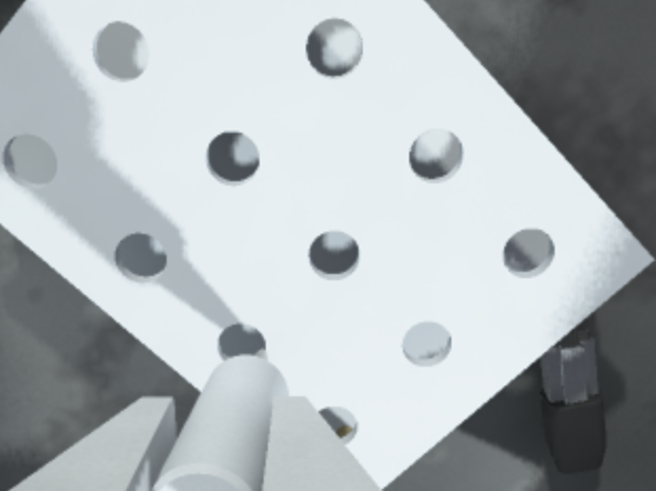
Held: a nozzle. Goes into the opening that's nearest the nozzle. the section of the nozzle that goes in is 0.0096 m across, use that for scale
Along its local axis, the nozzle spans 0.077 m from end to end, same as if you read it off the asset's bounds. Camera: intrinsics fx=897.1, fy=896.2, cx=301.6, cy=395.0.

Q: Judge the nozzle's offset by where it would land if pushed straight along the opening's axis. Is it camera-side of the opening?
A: No.
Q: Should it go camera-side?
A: Yes.
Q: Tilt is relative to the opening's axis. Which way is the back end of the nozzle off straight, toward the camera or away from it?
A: Toward the camera, by 6°.
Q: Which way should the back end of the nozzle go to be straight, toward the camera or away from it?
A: Away from the camera, by 6°.
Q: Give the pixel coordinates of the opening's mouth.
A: (241, 346)
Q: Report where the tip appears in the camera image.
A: (262, 353)
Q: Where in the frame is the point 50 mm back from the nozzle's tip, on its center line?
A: (230, 442)
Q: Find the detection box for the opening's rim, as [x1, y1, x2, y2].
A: [217, 323, 266, 368]
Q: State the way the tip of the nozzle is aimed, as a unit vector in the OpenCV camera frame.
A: [0.06, -0.33, 0.94]
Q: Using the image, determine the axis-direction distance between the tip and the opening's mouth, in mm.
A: 0.3 mm
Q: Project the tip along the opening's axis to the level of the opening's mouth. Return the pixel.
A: (262, 352)
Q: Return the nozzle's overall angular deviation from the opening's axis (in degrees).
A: 7 degrees
